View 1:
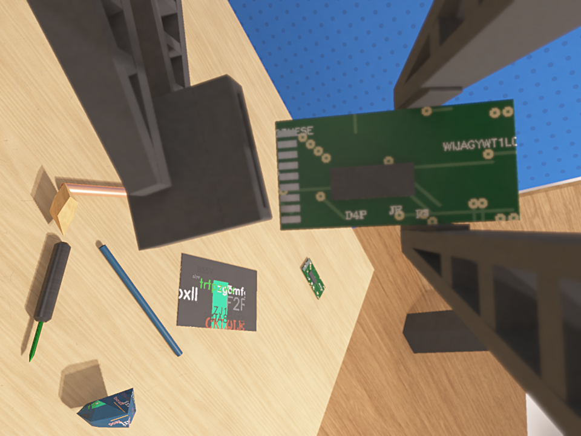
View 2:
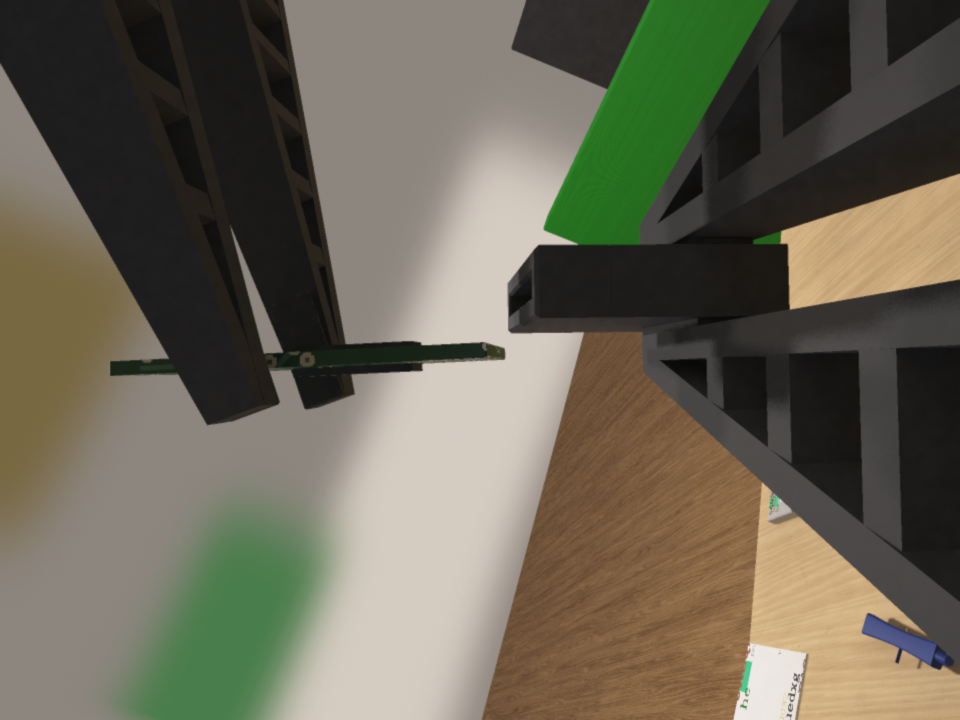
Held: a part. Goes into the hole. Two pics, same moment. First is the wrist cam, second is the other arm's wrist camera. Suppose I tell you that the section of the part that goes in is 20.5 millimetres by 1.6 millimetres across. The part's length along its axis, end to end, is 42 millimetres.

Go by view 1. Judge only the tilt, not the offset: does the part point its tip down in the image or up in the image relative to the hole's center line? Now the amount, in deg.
10.9° up

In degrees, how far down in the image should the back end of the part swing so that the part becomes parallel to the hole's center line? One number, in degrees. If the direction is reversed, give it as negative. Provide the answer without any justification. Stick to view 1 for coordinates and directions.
-10.9

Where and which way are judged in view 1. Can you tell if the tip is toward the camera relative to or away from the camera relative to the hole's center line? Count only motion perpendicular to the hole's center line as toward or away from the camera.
away

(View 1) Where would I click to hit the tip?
[278, 176]

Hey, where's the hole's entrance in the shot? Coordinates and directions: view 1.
[252, 148]

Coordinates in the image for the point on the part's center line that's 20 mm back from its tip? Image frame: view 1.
[386, 168]

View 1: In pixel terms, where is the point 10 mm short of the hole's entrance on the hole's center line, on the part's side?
[306, 133]

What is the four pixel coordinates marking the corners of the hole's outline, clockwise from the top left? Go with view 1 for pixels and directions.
[236, 89], [240, 92], [267, 207], [264, 207]

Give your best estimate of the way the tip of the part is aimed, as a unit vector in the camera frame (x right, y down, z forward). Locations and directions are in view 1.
[-0.98, 0.05, 0.19]

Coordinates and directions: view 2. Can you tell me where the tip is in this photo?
[497, 351]

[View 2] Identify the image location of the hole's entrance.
[518, 296]

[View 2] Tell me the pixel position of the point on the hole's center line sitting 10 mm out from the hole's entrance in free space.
[427, 297]

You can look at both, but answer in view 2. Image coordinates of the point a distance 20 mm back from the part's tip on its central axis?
[331, 360]

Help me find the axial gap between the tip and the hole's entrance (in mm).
2.1

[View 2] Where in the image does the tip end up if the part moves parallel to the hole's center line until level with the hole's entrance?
[514, 351]

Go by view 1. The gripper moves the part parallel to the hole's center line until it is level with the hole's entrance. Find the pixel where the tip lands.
[267, 179]

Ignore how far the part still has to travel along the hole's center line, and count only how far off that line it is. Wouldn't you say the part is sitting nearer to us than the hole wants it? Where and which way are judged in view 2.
No

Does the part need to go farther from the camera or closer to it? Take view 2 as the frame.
Closer to the camera, by 4.7 mm.

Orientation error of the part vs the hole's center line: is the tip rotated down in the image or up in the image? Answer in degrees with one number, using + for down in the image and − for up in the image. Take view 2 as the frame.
-2.4

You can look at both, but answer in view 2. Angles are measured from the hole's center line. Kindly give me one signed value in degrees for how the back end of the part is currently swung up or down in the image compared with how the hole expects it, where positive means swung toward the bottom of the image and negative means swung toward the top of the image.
+2.4°
